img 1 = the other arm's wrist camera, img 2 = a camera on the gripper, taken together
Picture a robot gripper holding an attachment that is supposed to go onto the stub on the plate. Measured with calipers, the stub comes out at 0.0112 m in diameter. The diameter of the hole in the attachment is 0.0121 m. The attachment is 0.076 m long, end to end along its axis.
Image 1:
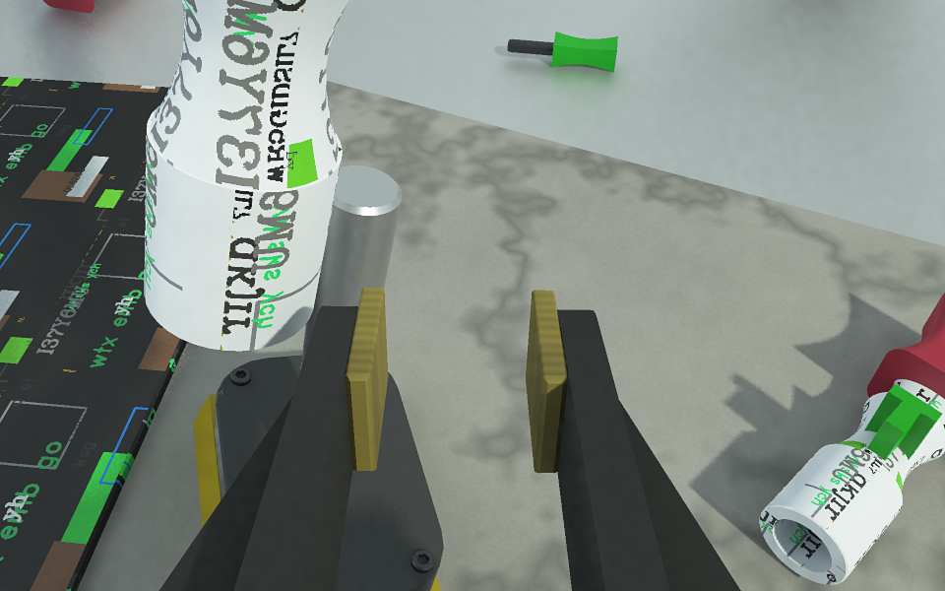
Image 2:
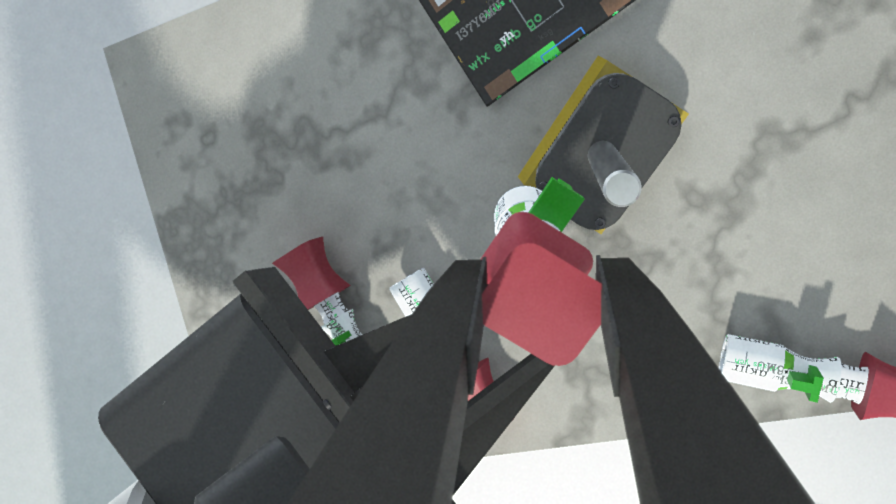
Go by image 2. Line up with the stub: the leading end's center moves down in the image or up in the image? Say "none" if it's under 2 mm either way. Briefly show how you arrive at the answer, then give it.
Leading end at (524, 215), stub at (622, 189)
Gap along the axis ≈ 1.8 mm
Pushed straight on, it lands at (524, 214)
Its miss has a component of 27.6 px down in the image
Scale that way ≈ 3.28 px/mm
Offset = 27.6 / 3.28 = 8.4 mm
So: up

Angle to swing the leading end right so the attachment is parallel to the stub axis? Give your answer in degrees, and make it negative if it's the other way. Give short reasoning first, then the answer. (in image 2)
Leading end at (524, 215)
50 mm back along its center line: (535, 265)
If it were straight, that would be at (520, 265)
The difference has a component of 14.6 px right
At about 4.35 px/mm, that's 14.6 / 4.35 = 3.4 mm
Its rear end leans asin(3.4 / 50) = 4° that way, so its leading end points left
So: 4

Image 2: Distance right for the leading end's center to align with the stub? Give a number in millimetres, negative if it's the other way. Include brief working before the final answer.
Leading end at (524, 215), stub at (622, 189)
Gap along the axis ≈ 1.8 mm
Pushed straight on, it lands at (524, 214)
Its miss has a component of 96.3 px left
Scale that way ≈ 3.4 px/mm
Offset = 96.3 / 3.4 = 28.3 mm
So: 28.3
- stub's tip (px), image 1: (363, 185)
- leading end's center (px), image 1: (231, 294)
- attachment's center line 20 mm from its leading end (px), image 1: (247, 138)
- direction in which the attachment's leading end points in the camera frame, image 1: [-0.26, 0.74, 0.62]
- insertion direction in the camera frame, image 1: [-0.21, 0.72, 0.66]
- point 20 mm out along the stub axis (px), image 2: (631, 203)
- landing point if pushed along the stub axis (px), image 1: (231, 306)

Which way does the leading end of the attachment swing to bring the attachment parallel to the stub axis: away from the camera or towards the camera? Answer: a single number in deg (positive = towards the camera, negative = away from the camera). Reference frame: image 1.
-3

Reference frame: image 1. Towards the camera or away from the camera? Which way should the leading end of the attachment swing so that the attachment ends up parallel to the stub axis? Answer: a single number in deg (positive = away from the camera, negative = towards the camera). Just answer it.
3

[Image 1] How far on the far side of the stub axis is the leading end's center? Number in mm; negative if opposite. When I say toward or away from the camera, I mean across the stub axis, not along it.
-25.8

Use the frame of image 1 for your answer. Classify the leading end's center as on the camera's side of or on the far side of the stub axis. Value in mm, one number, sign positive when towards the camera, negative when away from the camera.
25.8
